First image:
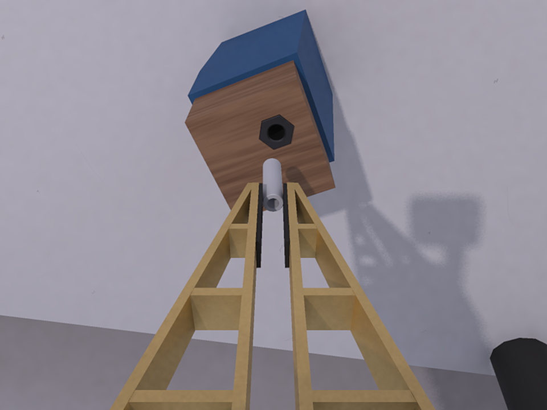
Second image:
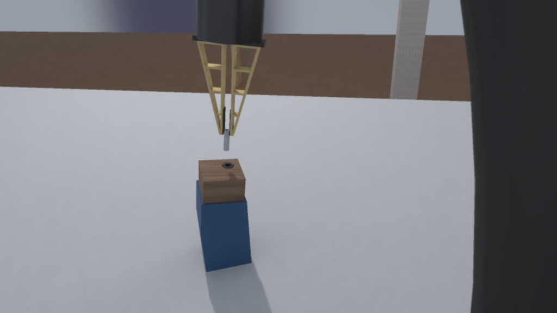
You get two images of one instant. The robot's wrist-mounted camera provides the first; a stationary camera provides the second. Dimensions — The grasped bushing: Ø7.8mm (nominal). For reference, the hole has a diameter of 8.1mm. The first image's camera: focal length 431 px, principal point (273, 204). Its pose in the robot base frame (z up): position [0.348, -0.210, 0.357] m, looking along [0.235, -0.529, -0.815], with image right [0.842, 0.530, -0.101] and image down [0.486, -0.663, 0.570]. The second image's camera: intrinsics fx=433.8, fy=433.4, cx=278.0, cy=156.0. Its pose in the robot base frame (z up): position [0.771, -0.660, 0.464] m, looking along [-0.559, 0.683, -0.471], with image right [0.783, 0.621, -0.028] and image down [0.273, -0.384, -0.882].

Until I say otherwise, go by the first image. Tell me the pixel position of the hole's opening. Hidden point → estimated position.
(276, 133)
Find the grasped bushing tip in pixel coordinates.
(271, 166)
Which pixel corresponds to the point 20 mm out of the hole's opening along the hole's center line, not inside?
(277, 151)
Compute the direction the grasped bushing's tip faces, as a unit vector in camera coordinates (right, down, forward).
[-0.02, -0.54, 0.84]
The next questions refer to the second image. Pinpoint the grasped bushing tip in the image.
(226, 149)
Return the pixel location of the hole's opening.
(227, 165)
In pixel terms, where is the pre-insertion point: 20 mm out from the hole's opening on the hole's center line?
(228, 152)
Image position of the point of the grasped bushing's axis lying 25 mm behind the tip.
(227, 133)
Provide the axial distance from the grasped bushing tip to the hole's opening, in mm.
25.3 mm
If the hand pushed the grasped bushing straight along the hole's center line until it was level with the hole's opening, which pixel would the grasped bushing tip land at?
(225, 166)
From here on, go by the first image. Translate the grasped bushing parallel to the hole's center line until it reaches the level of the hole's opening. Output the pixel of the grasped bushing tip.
(271, 142)
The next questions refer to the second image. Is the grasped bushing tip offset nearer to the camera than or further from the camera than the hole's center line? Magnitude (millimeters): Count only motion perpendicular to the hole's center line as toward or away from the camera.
nearer, 4.1 mm
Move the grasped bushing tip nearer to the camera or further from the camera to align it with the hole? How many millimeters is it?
further, 4.1 mm
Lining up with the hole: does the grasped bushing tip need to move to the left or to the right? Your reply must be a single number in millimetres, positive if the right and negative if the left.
3.1
